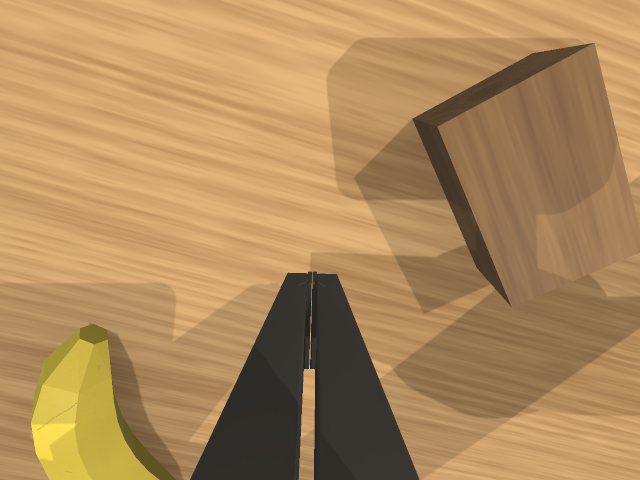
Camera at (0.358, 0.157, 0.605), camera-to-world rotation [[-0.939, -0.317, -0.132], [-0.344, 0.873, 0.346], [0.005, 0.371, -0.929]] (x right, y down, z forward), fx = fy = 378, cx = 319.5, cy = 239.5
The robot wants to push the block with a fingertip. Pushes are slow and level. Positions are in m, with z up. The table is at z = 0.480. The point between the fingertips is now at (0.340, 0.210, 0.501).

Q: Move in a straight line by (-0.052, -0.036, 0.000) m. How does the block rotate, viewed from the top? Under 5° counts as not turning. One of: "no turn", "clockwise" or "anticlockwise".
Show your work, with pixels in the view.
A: The push goes from (312, 284) to (519, 235).
In the view, it goes mostly right.
The center of mass is at (522, 180). Projected to the push's height, it's at (535, 186).
The push's line passes below the center of mass.
Pushing right, below the center of mass, turns it counterclockwise.
Answer: anticlockwise

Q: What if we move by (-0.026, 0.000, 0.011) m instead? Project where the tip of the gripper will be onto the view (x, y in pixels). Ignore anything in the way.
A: (393, 327)
